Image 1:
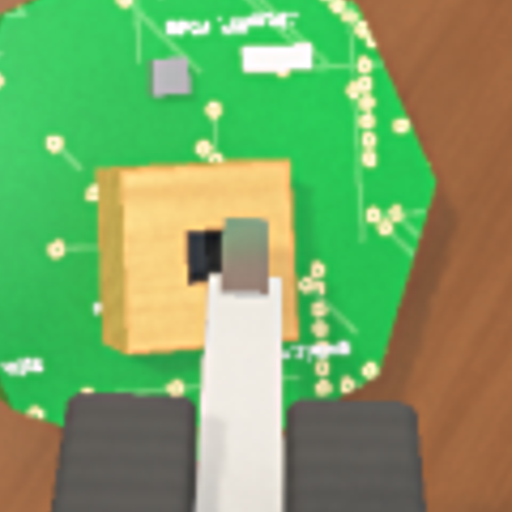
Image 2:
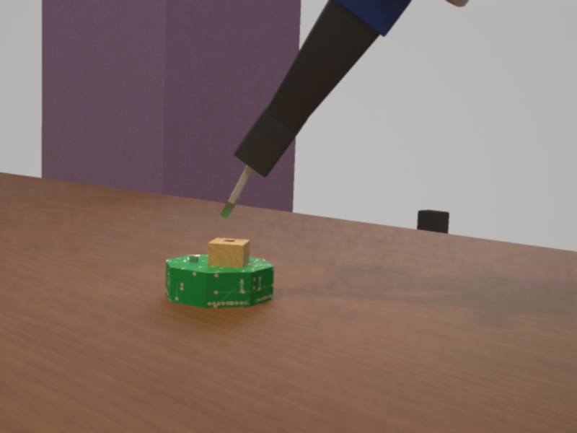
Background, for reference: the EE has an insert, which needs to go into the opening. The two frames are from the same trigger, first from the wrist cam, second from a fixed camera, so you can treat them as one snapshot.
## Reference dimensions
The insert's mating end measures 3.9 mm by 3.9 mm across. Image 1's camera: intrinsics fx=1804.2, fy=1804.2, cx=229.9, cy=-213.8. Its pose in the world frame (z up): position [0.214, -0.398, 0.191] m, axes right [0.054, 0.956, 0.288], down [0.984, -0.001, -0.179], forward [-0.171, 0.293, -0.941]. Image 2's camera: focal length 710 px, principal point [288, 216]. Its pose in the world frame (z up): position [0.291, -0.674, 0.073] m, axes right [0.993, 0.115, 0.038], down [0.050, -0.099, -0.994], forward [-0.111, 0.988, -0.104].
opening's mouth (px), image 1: [211, 256]
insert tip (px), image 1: [246, 228]
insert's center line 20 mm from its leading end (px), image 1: [242, 368]
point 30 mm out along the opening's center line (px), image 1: [321, 281]
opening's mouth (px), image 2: [229, 240]
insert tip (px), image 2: [223, 217]
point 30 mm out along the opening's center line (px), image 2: [231, 176]
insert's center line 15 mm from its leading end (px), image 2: [237, 191]
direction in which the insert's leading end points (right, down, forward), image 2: [-0.45, 0.78, 0.43]
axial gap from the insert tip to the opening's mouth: 10.9 mm
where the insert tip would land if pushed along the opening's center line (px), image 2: [223, 240]
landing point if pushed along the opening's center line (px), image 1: [211, 222]

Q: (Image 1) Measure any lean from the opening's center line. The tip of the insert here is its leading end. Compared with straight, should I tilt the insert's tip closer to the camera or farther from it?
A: Closer to the camera.

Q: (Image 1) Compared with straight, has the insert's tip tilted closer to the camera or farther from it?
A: Farther from the camera.

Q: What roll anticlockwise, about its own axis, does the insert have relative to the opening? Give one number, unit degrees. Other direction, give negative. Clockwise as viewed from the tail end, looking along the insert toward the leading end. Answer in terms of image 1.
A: 0.0

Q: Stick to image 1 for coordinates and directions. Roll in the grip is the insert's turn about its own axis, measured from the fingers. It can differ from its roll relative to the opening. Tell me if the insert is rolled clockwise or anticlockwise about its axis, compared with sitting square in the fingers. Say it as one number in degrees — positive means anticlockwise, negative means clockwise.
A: 0.0

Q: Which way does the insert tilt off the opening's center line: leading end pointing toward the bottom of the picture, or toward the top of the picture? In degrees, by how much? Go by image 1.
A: 31.1 degrees up

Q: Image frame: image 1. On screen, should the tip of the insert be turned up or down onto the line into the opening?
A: down

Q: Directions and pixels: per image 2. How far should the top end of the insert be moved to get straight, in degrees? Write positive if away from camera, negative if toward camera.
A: +24.6°

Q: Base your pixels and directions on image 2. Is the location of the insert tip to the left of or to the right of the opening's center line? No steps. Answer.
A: left

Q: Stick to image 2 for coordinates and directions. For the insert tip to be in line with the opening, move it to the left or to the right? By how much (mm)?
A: 2.9 mm right
